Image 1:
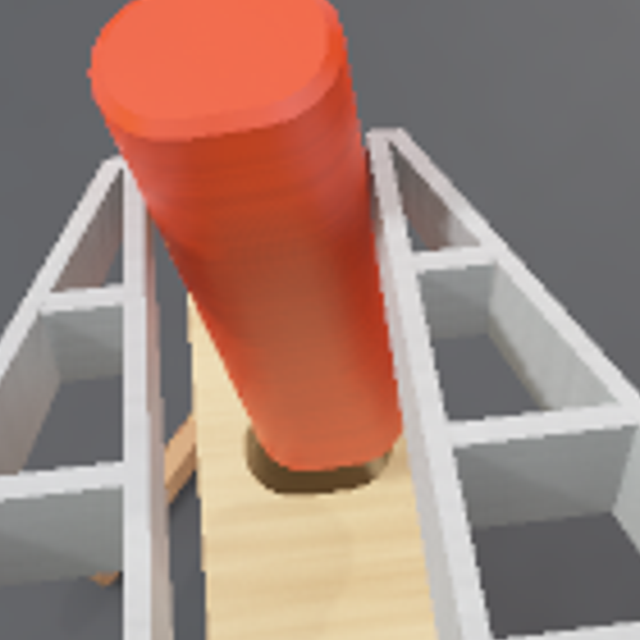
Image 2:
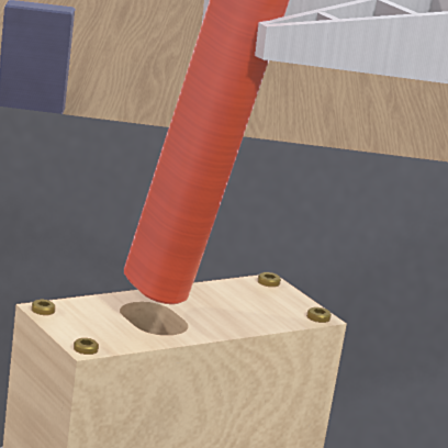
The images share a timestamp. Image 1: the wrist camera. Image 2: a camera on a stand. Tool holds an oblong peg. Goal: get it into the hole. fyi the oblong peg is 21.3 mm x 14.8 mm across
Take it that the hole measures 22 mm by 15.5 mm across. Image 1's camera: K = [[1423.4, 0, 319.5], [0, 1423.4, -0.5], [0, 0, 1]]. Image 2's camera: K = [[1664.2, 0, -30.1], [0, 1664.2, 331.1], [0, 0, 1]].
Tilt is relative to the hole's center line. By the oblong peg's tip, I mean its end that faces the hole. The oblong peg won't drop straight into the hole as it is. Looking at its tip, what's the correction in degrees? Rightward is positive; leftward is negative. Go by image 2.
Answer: +10°
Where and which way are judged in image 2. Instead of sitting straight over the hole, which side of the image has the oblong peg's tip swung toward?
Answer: Left
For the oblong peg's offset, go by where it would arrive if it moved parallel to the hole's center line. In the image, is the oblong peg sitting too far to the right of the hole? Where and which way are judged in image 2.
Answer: No
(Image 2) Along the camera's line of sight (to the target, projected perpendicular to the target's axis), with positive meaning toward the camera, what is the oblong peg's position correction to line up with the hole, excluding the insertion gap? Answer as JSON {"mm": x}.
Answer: {"mm": 1.8}
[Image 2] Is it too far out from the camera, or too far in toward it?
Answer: Too far out from the camera, 1.8 mm.
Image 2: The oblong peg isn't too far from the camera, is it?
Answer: Yes, it is.
